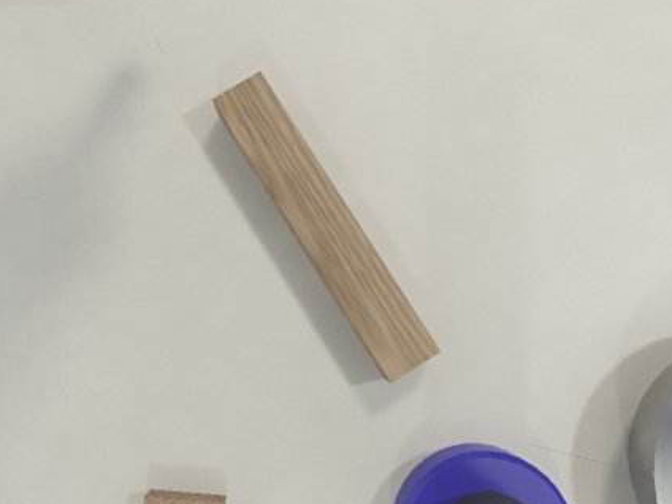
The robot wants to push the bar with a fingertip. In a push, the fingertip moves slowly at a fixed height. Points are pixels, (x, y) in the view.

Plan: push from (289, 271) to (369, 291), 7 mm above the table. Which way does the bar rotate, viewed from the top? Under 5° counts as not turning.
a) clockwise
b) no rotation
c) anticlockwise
c
